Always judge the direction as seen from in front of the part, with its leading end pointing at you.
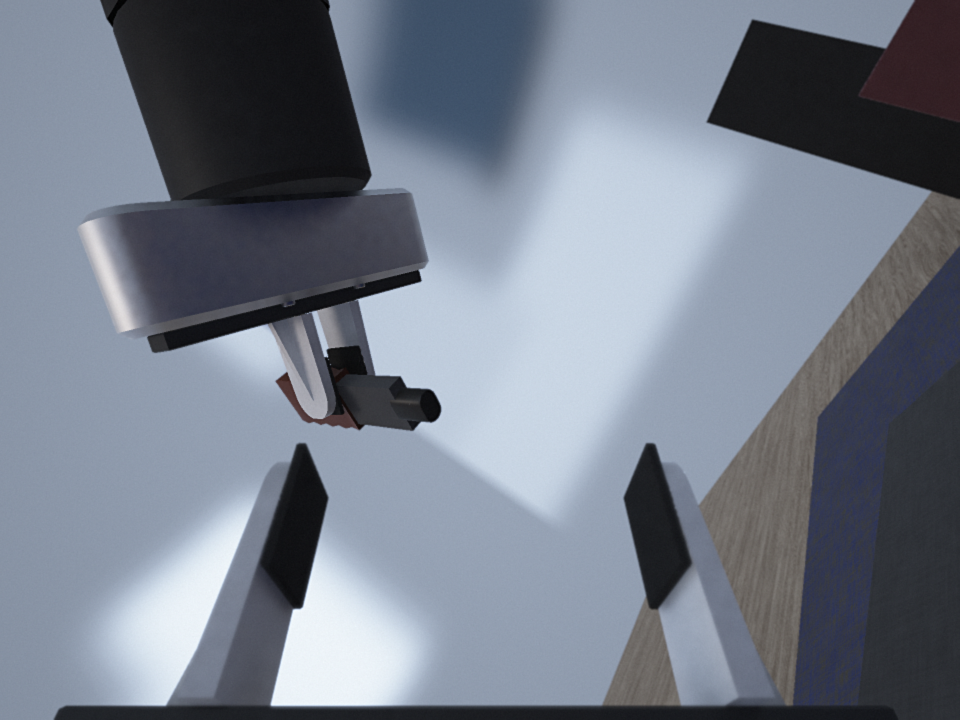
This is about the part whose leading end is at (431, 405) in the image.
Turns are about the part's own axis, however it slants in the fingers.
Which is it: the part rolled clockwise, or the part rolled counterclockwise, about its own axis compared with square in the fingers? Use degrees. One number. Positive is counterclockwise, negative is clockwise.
19
